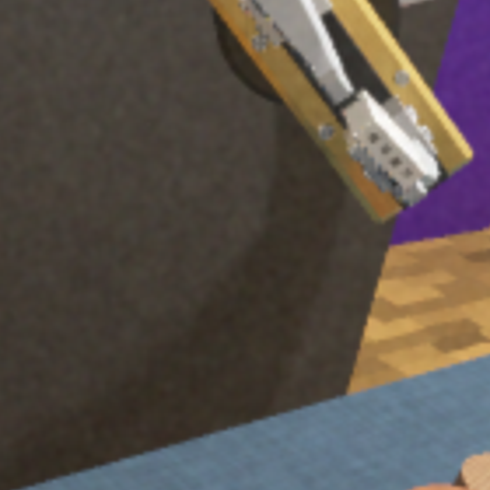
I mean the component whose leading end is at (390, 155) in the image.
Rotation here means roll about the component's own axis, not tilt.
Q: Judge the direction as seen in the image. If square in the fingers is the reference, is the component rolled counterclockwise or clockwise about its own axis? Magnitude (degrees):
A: counterclockwise, 5.7°
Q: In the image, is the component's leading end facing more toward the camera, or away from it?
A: toward
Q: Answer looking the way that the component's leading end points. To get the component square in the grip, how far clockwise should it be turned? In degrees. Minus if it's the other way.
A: -5.7
